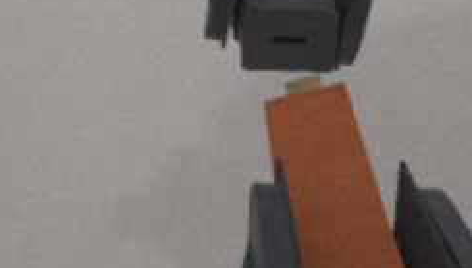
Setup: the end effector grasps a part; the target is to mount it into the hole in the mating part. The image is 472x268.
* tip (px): [302, 81]
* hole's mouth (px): [289, 41]
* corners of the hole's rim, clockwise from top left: [272, 36], [306, 37], [306, 45], [272, 44]
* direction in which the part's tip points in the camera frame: [0.02, -0.34, 0.94]
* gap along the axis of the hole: 15.4 mm
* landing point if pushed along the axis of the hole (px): [295, 48]
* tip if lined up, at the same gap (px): [296, 73]
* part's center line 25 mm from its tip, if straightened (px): [317, 146]
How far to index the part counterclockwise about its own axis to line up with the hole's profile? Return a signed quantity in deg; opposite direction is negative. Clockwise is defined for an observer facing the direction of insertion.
-18
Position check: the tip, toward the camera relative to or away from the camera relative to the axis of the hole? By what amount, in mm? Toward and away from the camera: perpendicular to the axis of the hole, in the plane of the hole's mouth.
2.3 mm away
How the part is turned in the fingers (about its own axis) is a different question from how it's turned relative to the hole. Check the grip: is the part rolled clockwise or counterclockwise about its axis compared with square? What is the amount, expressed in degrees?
18° counterclockwise
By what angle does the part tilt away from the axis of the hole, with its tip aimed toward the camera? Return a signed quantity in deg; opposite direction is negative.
0
